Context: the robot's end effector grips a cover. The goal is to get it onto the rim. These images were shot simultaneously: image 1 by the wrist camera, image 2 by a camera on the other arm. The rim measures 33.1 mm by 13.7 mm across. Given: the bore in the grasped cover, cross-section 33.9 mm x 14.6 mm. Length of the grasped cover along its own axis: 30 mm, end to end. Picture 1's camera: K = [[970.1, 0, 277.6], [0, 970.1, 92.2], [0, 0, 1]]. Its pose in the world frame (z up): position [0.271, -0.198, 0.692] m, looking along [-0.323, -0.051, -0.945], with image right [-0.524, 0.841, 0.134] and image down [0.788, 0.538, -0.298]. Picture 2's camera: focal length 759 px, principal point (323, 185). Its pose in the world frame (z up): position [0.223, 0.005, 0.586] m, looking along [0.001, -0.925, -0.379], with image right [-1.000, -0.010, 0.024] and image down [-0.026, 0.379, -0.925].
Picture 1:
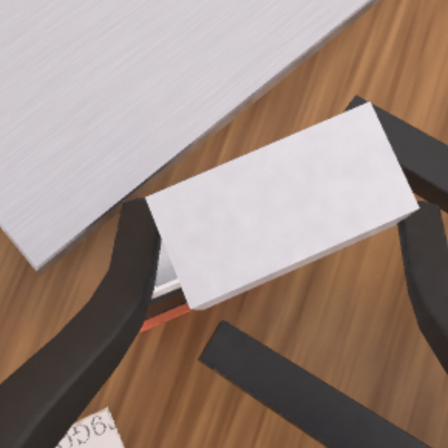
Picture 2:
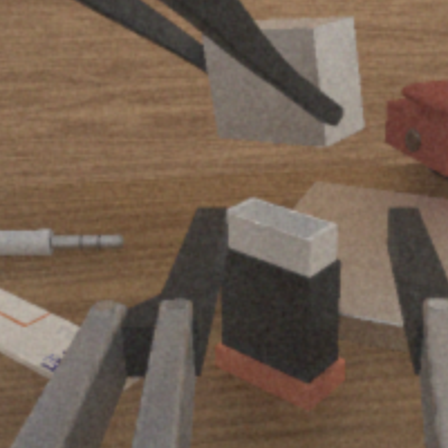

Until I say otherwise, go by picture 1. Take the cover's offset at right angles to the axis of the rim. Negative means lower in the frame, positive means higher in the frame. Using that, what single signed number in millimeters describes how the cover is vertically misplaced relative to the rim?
-2.5 mm
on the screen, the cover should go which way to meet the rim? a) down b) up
b
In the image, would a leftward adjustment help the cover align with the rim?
Yes
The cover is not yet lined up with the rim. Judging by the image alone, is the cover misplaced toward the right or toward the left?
Toward the right
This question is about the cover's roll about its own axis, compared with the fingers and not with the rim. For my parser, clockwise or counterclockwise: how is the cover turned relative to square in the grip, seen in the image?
counterclockwise
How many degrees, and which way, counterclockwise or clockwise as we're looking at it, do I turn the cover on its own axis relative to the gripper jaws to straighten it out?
24.0 degrees clockwise
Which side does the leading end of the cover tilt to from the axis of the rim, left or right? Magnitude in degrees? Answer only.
Right, 7.2°
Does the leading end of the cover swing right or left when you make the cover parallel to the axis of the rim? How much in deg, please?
Left, 7.2°
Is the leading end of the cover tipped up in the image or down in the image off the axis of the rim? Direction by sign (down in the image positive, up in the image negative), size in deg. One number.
-4.8
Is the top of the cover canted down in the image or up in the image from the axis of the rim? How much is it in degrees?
Down, 4.8°
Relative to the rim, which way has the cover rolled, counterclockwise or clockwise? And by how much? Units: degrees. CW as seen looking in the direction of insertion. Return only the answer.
Counterclockwise, 0.2°
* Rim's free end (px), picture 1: (210, 233)
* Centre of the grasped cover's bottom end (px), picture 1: (280, 221)
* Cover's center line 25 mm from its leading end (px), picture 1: (281, 206)
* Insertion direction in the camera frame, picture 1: [-0.13, 0.30, 0.95]
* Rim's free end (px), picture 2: (279, 218)
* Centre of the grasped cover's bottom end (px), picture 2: (290, 133)
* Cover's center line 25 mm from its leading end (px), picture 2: (278, 42)
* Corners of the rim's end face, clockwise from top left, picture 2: (223, 211), (252, 197), (337, 224), (310, 241)
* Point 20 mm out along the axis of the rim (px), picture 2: (279, 155)
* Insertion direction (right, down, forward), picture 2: [-0.02, 0.93, 0.38]
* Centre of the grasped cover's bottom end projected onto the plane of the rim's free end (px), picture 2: (289, 233)
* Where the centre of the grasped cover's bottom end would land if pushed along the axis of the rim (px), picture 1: (260, 246)
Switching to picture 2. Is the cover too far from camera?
No
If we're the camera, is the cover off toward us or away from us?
toward us
